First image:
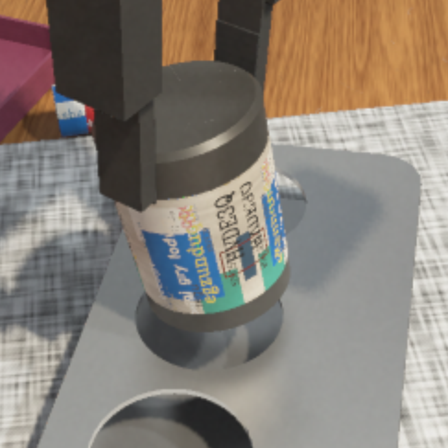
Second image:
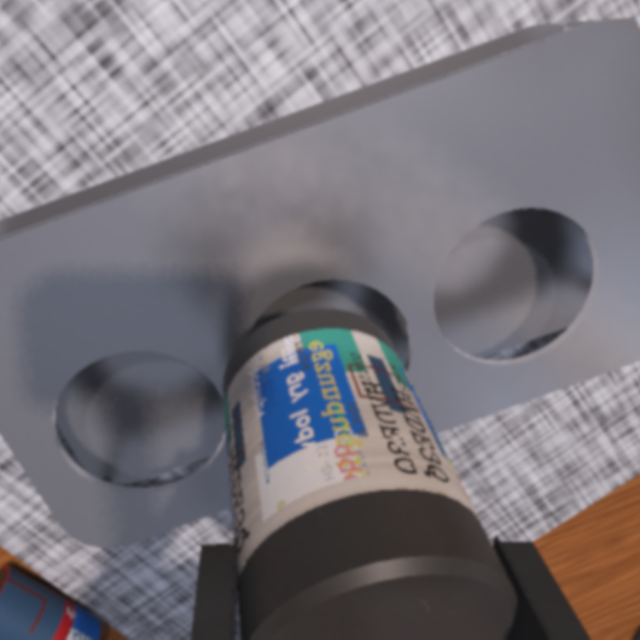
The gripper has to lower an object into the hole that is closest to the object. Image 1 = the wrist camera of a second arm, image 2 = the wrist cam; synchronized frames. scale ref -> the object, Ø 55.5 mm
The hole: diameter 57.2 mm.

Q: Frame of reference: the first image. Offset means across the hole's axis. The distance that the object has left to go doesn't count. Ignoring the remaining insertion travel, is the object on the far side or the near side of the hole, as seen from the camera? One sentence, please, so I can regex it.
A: It is on the far side.
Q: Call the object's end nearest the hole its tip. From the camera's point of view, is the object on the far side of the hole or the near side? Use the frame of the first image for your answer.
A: The far side
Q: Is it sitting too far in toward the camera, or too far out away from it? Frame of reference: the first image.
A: Too far out away from it
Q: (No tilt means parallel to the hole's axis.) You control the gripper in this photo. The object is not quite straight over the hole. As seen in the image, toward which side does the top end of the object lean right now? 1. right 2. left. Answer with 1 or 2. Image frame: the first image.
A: 2
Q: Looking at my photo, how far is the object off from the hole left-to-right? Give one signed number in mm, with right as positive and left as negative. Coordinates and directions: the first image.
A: +4 mm
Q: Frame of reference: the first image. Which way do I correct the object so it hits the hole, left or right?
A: left
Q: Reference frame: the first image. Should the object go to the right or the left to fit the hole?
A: It should go to the left.
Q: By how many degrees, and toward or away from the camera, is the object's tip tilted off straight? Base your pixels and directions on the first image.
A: 3.2 degrees, toward the camera.
